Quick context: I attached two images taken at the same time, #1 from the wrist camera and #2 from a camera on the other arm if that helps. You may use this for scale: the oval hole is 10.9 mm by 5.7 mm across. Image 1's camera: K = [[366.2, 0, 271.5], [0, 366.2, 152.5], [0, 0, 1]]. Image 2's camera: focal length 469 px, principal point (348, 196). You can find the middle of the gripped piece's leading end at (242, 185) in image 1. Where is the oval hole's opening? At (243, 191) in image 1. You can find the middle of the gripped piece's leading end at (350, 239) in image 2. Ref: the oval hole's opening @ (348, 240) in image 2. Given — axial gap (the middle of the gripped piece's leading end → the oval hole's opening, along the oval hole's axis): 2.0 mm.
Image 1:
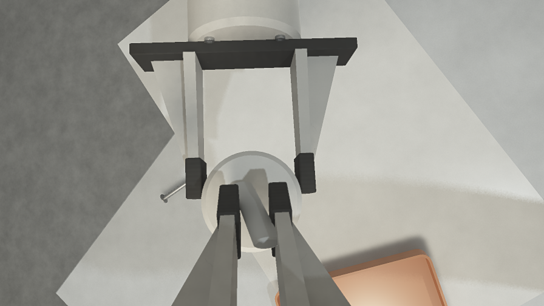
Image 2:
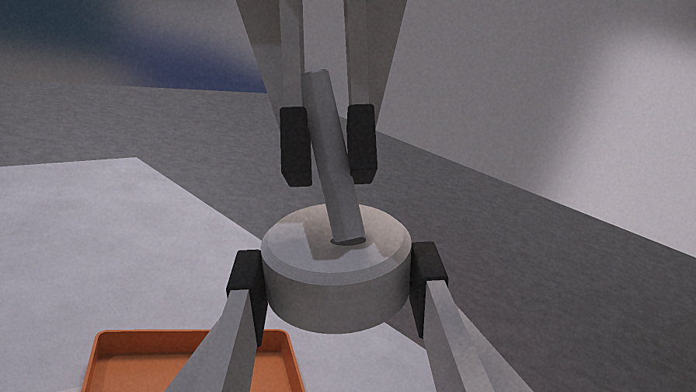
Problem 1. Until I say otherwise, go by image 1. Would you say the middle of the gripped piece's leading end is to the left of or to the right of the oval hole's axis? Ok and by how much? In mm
left, 0.6 mm

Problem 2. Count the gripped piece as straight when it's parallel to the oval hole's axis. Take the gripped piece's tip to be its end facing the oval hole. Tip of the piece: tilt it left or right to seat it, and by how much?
Right by 11.6°

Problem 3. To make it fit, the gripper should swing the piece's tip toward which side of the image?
Right

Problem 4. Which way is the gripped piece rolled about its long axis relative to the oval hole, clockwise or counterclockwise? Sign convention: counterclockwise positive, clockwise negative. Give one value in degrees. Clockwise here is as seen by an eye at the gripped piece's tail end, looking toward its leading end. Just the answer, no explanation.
0.0

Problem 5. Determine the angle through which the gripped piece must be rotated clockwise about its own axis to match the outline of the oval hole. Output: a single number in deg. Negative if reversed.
0.0

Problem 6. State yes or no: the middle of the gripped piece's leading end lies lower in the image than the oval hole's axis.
no

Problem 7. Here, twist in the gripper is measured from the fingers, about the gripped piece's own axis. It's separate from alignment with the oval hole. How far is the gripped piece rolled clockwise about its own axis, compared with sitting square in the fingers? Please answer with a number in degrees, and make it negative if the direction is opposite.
2.3

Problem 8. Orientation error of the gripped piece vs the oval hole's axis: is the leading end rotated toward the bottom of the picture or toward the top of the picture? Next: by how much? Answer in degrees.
up, 24.3 degrees

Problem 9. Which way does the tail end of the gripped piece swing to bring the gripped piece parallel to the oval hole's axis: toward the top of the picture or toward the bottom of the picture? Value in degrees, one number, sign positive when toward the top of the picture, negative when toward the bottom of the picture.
24.3
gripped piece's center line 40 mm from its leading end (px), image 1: (261, 228)
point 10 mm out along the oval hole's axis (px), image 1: (242, 190)
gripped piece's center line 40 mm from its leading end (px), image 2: (319, 105)
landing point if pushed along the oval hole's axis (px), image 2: (350, 244)
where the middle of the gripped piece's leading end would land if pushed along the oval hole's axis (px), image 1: (242, 185)

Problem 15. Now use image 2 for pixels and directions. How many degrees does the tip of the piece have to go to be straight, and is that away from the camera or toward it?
25.0°, away from the camera

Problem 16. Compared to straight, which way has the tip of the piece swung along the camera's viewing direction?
Toward the camera

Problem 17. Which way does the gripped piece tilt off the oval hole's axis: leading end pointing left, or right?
right

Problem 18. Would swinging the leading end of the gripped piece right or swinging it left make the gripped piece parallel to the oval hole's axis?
left
